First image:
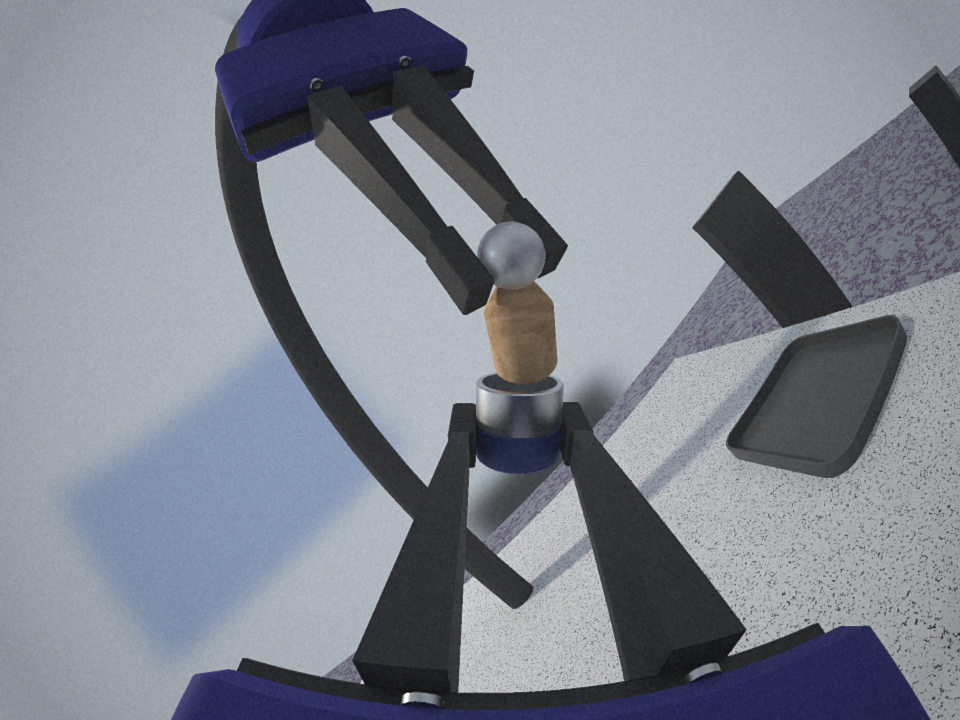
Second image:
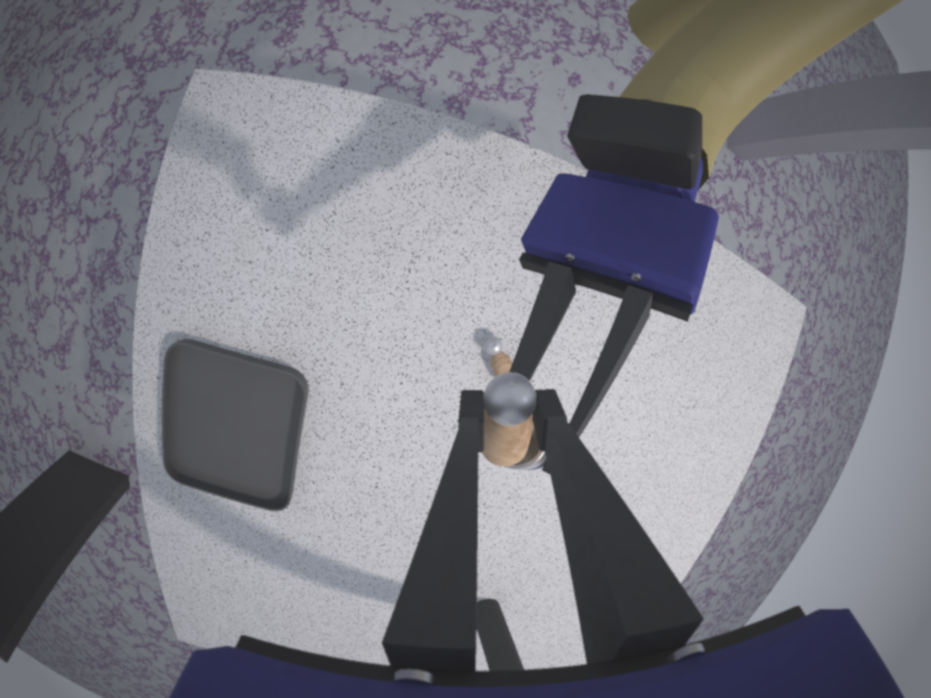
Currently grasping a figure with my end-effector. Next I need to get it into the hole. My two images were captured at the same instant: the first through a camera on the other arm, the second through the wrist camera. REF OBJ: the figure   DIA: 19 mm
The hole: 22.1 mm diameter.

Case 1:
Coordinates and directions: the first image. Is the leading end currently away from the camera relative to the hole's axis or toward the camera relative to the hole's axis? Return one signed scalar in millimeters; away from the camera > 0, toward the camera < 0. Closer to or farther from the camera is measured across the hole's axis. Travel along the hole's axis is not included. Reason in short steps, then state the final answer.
The first image: leading end at (525,362), hole at (519,381)
The second image: leading end at (503,444), hole at (516,438)
Let g be the gap along the axis, d the offset away from the first image's camera, and s the offset to the right in the first image
s ≈ 1.7 mm
In the first image it looks 5.6 mm out along the axis: 0.96 g + 0.27 d = 5.6
In the second image it looks 3.9 mm across the axis (down is positive): 0.96 d - 0.27 s = 3.9
Solving: g = 4.6 mm, d = 4.5 mm
So: 4.5
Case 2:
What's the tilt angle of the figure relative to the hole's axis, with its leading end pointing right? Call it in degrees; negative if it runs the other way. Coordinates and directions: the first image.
7
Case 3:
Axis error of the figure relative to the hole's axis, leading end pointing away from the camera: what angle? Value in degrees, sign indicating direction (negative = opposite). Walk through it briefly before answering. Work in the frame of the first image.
If it were straight, the figure would be seen about 77° from end-on
It's seen about 49° from end-on
Its back end leans 77 - 49 = 28° toward the camera, so its leading end points away from the camera
So: 28
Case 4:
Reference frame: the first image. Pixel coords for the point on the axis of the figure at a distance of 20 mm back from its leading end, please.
(518,307)
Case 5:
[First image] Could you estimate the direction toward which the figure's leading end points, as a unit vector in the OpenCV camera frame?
[0.17, 0.75, 0.64]
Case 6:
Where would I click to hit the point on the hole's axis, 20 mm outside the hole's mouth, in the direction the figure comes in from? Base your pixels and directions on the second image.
(500,433)
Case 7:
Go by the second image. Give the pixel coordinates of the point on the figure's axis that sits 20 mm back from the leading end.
(506,421)
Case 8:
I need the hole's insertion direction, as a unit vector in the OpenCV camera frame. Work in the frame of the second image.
[0.41, 0.29, 0.86]
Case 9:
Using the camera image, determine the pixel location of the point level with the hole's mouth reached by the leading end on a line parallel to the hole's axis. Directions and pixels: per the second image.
(507,445)
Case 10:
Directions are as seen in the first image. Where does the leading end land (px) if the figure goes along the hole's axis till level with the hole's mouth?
(525,377)
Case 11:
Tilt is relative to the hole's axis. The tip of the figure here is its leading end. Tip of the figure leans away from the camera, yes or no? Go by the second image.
Yes
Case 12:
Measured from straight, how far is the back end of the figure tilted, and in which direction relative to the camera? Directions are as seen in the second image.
16°, toward the camera
